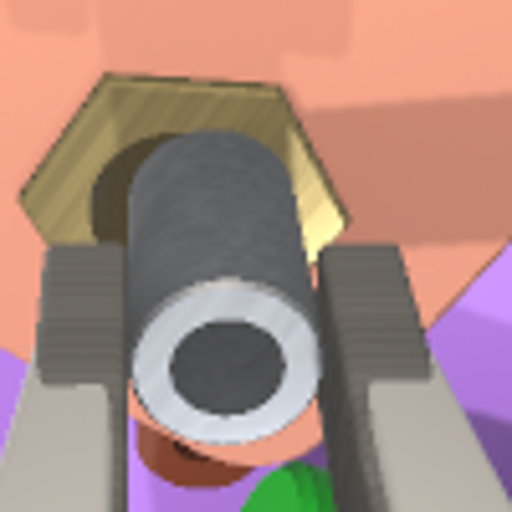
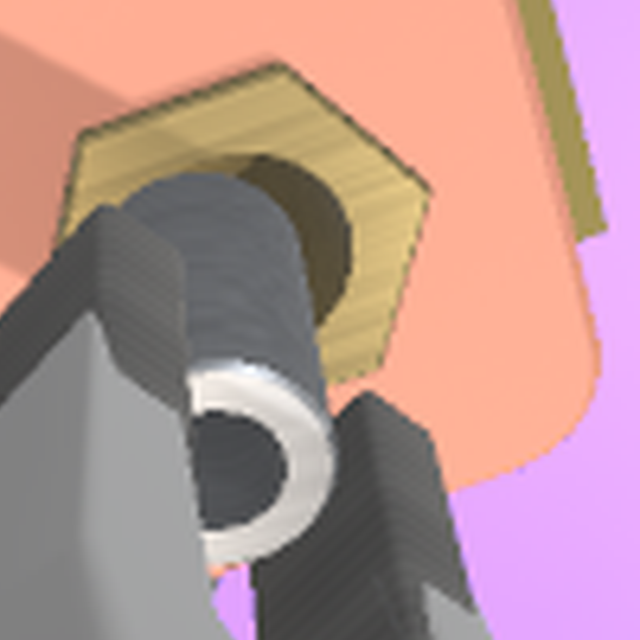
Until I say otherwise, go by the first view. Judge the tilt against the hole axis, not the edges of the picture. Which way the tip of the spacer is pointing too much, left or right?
It points too much to the left.
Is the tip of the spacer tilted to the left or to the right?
The tip is tilted to the left.
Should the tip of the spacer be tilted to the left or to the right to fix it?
The tip should be tilted to the right.
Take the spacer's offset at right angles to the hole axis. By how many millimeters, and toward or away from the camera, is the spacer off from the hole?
1.6 mm toward the camera.
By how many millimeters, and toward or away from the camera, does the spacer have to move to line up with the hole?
1.6 mm away from the camera.
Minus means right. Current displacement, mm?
-2.3 mm
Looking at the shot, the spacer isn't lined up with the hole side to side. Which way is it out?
Right
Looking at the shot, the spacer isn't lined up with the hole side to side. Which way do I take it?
Left
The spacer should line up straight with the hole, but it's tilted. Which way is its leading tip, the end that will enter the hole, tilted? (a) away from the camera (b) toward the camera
a
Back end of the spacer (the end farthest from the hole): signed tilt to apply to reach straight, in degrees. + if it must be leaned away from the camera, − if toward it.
5°
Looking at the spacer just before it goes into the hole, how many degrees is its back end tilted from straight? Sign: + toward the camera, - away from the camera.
+5°
